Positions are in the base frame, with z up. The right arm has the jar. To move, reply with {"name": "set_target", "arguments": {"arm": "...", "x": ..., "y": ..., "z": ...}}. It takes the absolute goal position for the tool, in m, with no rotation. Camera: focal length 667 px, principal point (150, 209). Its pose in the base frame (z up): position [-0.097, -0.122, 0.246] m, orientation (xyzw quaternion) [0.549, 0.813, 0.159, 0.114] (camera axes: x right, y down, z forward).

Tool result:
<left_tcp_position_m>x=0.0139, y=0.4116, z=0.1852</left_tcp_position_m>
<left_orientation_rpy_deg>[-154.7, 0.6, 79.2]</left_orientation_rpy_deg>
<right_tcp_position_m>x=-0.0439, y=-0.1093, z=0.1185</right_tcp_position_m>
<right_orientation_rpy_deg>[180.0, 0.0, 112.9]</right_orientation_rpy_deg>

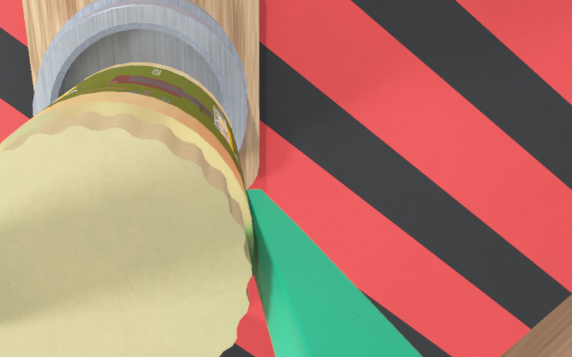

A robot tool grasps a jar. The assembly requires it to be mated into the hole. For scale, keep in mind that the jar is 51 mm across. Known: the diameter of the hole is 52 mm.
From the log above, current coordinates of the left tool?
x=0.0139, y=0.4116, z=0.1852
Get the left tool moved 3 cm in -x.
{"name": "set_target", "arguments": {"arm": "left", "x": -0.0161, "y": 0.4116, "z": 0.1852}}
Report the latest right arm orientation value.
[180.0, 0.0, 112.9]
